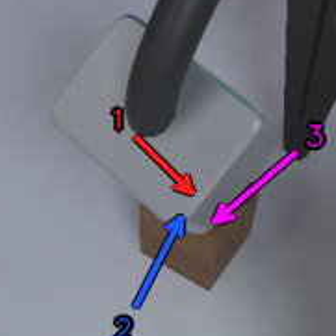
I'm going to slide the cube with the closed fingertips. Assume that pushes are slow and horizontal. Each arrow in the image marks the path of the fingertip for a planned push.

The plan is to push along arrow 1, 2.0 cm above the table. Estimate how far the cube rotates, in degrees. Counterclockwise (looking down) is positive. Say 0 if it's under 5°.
-18
